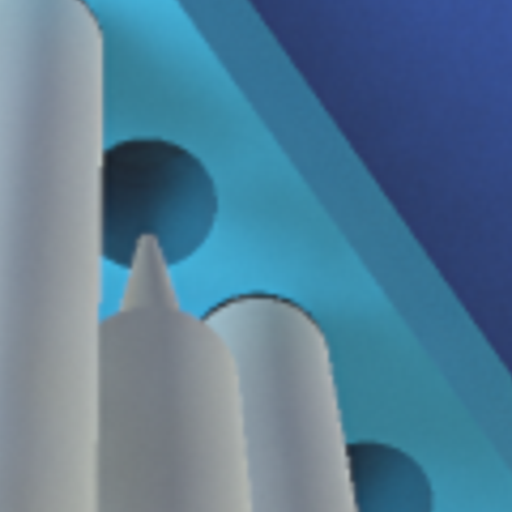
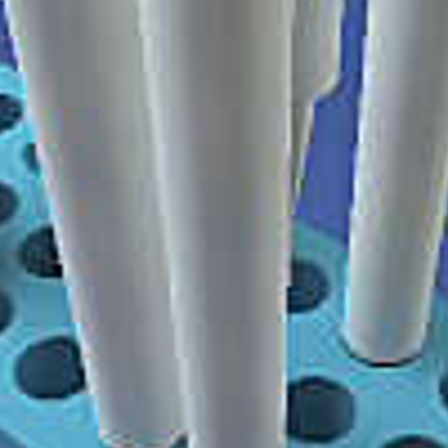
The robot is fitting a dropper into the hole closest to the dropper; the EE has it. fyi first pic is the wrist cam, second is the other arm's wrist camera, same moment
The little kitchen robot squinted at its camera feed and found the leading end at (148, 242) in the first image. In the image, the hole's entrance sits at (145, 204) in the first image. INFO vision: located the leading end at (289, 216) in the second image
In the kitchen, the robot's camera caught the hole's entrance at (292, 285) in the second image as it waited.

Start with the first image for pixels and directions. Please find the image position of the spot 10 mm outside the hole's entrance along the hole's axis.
(147, 259)
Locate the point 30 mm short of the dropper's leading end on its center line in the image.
(153, 448)
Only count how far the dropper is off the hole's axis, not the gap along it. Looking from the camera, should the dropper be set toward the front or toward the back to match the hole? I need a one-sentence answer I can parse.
It should be set toward the back.
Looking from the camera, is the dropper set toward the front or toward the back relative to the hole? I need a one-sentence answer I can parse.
It is set toward the front.
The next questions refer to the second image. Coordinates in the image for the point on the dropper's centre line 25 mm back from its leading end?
(291, 50)
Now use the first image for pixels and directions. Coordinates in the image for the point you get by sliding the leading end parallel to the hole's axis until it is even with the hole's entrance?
(146, 181)
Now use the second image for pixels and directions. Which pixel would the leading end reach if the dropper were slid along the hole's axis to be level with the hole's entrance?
(288, 276)
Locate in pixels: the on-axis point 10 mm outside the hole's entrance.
(293, 232)
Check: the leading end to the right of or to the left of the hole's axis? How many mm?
Left, 0.6 mm
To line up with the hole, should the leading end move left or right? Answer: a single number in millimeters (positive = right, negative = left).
0.6
